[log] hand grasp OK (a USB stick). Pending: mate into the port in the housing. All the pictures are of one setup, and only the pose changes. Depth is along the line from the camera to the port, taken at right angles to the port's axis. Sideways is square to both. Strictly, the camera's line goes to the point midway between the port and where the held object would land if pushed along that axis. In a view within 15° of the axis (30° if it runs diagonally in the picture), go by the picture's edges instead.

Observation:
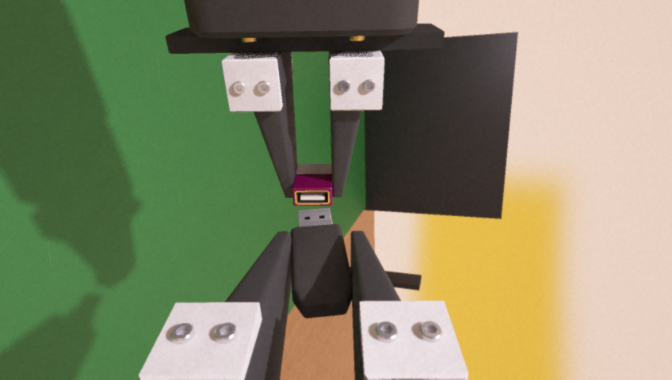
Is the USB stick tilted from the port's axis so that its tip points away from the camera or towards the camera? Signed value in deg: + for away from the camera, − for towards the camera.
-1
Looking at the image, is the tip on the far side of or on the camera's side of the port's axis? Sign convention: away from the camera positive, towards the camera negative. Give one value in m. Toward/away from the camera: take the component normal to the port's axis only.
0.0008
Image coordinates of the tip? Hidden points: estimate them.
(313, 213)
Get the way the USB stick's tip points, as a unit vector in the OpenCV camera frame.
[-0.12, -0.51, 0.85]
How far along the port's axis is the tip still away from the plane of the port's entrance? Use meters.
0.0105 m

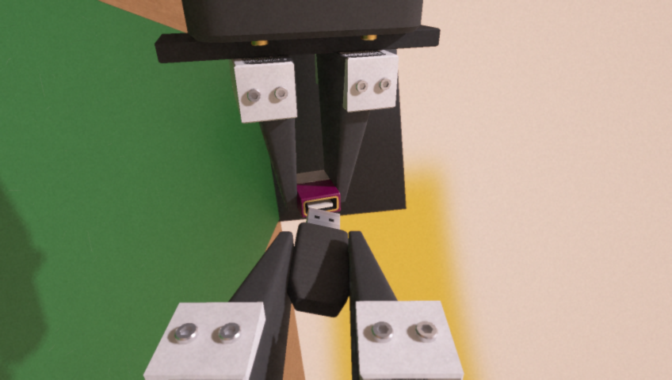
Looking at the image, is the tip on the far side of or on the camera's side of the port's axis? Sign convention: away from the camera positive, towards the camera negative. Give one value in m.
0.0018
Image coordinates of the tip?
(323, 215)
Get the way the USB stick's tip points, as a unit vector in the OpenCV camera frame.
[0.00, -0.48, 0.88]
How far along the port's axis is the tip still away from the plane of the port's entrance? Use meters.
0.0037 m
